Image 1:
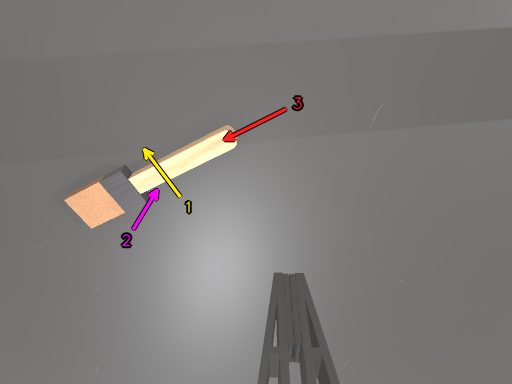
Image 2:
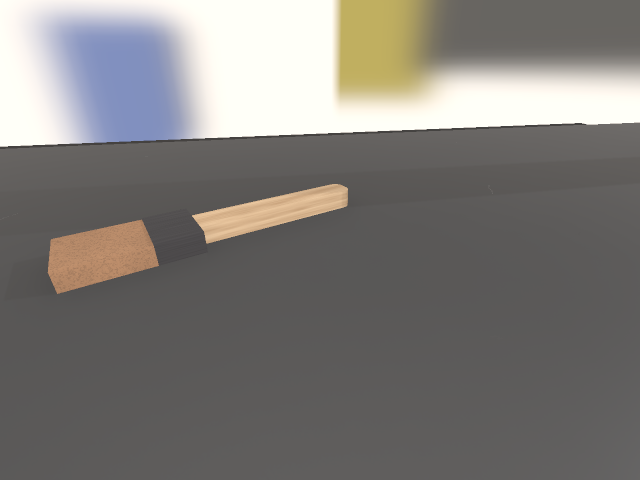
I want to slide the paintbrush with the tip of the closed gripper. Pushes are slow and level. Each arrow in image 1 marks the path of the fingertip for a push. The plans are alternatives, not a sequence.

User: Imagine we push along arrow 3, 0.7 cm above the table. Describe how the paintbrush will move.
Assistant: It slides along with almost no turn.

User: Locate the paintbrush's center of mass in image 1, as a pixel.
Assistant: (139, 182)

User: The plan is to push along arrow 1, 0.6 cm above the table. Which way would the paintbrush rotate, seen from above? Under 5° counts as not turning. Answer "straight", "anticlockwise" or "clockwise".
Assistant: anticlockwise
